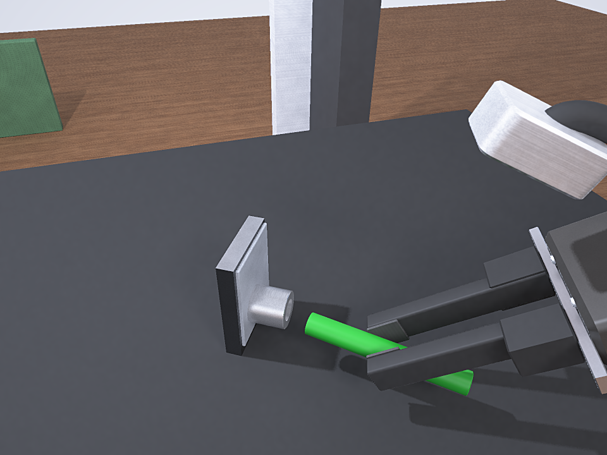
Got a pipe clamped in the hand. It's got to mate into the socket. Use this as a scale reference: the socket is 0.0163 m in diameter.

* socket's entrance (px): (288, 309)
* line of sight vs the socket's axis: 79 degrees
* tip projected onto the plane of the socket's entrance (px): (284, 317)
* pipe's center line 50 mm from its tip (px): (379, 349)
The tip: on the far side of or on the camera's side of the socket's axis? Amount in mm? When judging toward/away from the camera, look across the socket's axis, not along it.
Unclear from this view: somewhere between 20.0 mm to the camera's side and 5.0 mm to the camera's side. I'd look again from closer, or from another side.
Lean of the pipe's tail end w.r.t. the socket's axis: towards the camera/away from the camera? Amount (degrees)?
towards, 4 degrees
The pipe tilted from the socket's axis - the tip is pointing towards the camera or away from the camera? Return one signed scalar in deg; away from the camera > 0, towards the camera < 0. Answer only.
4
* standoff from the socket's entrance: 18.1 mm
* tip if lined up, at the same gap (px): (313, 315)
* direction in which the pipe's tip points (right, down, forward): [-0.91, -0.29, 0.30]
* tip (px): (309, 323)
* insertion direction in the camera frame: [-0.96, -0.17, 0.21]
